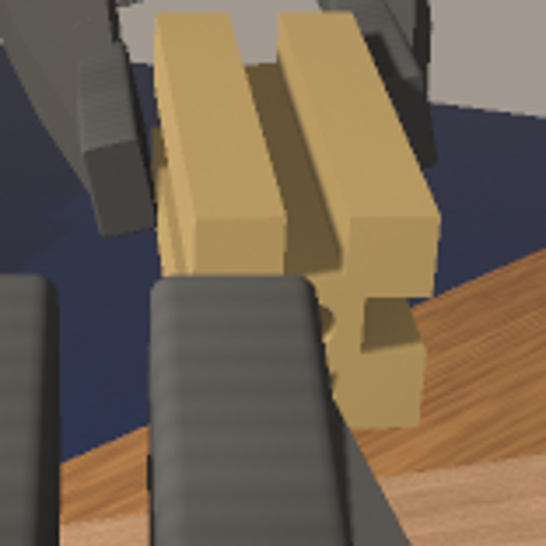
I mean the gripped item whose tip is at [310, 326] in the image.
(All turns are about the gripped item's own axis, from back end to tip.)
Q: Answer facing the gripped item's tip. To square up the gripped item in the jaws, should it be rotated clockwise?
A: No
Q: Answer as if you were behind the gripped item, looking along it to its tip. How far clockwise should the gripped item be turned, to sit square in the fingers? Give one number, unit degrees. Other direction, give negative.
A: 13
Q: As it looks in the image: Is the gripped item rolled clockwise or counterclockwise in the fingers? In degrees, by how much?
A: Clockwise, 13 degrees
